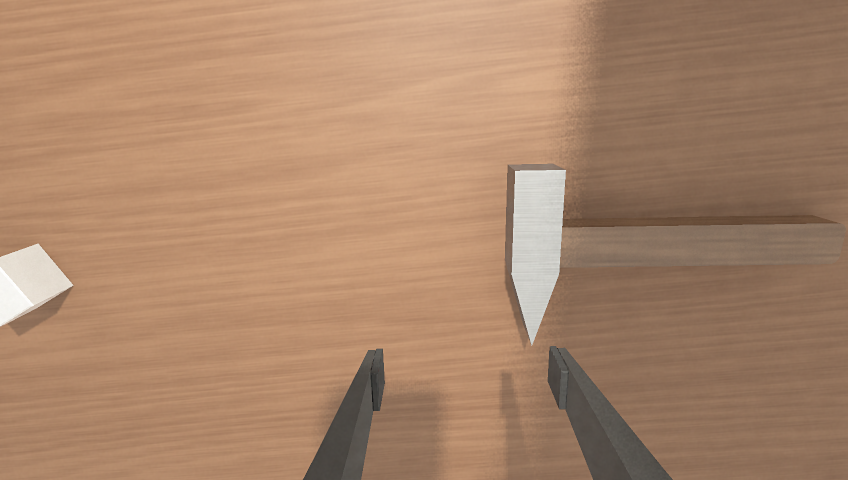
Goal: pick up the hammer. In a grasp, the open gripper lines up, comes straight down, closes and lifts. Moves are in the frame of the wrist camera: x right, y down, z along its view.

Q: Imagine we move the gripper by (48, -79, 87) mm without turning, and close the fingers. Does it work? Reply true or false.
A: true
